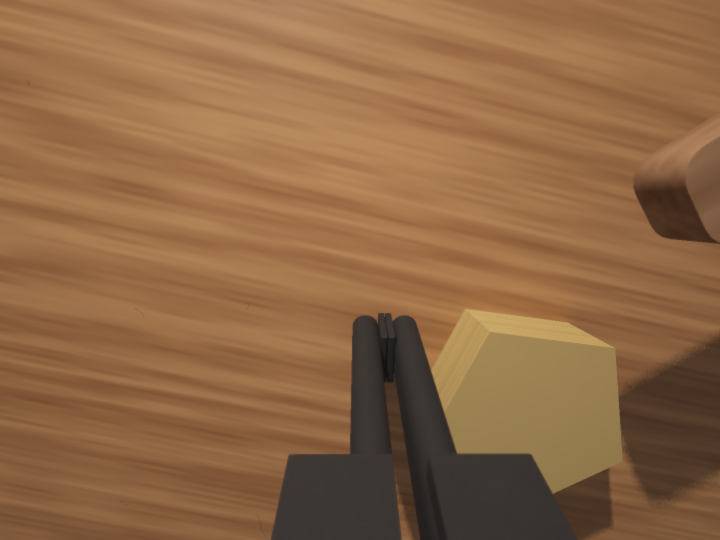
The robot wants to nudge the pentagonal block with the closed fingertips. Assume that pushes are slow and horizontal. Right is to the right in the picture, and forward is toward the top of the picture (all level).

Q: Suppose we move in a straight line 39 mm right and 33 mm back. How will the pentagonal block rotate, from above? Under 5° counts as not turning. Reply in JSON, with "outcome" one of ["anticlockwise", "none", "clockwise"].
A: {"outcome": "anticlockwise"}
